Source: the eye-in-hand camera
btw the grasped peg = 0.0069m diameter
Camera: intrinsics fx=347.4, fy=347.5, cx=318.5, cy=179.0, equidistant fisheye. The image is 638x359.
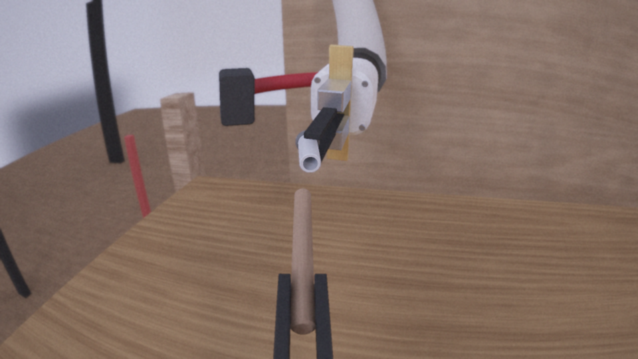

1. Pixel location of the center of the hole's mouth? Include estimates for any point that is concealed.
x=310, y=163

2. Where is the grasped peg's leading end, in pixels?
x=302, y=194

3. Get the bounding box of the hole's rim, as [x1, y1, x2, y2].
[302, 156, 317, 170]

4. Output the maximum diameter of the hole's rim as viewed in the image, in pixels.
15

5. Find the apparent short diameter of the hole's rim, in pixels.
13

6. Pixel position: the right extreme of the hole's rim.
x=317, y=162

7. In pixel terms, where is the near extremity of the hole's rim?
x=309, y=156

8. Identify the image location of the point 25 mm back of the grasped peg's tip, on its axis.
x=302, y=231

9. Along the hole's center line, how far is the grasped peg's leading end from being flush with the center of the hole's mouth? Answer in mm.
26 mm

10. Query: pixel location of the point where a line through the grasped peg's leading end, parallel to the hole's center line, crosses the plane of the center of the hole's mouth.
x=300, y=166

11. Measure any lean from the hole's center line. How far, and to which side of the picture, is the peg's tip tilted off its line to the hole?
3° to the right

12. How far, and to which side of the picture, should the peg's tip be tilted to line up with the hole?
3° to the left

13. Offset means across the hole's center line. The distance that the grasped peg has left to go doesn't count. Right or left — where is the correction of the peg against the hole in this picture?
Right

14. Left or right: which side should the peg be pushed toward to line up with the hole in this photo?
right

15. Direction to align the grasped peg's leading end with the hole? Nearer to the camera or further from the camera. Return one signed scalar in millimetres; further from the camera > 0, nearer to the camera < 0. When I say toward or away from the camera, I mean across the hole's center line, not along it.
-1

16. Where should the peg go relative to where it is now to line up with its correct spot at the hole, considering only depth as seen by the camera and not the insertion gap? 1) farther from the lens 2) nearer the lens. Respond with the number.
2
